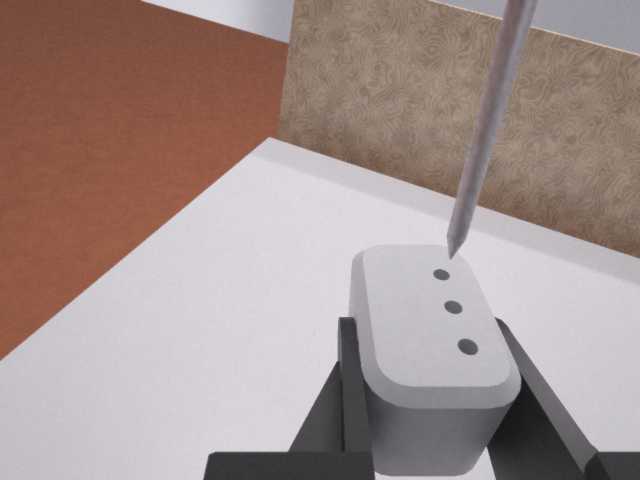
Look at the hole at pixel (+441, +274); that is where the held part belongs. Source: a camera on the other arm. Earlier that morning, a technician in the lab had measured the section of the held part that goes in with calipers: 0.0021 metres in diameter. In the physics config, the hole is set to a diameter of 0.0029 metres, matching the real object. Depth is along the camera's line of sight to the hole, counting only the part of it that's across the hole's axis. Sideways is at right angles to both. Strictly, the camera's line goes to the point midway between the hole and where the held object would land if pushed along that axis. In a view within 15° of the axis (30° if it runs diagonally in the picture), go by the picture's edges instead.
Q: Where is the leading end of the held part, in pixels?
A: (450, 258)
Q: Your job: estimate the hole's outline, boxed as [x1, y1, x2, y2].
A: [433, 269, 449, 280]
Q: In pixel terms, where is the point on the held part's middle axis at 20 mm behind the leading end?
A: (501, 76)
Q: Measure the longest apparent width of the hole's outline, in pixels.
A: 17 px
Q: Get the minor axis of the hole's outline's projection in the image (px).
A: 11 px
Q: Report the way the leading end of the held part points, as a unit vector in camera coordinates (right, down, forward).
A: [0.00, 0.79, 0.62]
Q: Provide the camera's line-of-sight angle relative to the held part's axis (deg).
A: 52°
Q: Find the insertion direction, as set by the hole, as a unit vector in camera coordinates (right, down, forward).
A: [0.00, 0.79, 0.62]
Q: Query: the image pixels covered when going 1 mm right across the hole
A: 6.0
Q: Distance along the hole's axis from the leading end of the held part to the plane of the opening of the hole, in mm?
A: 17.1 mm
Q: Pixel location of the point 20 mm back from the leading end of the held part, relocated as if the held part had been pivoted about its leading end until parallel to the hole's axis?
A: (501, 76)
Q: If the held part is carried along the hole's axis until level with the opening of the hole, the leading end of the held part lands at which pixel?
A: (425, 348)
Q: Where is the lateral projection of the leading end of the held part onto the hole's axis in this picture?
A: (464, 190)
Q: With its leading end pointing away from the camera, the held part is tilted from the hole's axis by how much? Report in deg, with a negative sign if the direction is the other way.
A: 0
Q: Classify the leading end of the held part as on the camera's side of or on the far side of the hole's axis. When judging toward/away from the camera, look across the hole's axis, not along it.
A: camera's side
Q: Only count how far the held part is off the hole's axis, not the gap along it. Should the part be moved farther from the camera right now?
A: Yes
